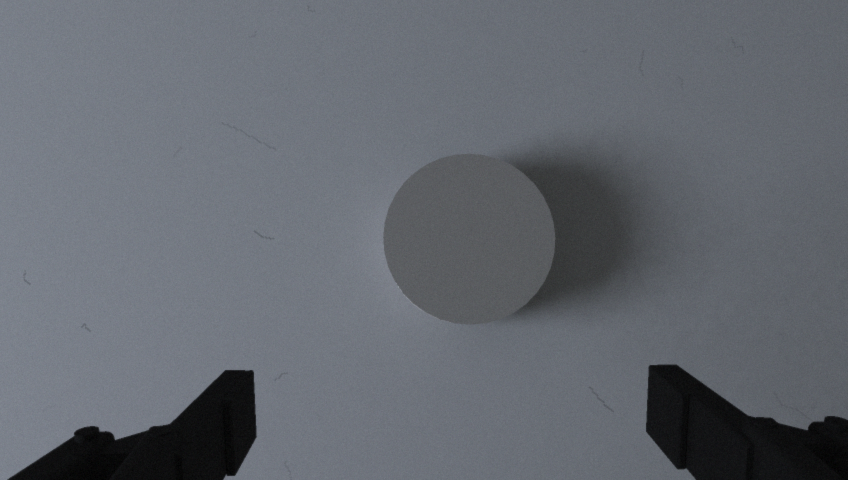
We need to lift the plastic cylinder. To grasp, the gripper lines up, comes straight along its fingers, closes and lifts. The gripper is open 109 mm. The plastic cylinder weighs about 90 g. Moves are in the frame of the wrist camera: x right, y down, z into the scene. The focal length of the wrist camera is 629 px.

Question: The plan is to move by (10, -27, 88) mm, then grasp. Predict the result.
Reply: It's held firmly, and lifts cleanly.

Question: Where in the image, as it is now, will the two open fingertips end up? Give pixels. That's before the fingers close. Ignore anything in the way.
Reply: (336, 282) and (595, 280)

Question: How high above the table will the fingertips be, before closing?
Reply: 13 mm

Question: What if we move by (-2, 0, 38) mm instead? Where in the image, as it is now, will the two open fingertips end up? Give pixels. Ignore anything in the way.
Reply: (280, 374) and (601, 370)

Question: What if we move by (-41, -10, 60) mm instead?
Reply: (187, 335) and (479, 331)

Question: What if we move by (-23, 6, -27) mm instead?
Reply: (129, 458) and (591, 451)

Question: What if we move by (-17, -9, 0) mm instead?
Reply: (193, 371) and (585, 366)

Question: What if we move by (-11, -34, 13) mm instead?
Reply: (231, 278) and (596, 274)

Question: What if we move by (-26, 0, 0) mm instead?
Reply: (161, 403) and (553, 398)

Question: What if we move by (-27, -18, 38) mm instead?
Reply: (205, 319) and (527, 316)
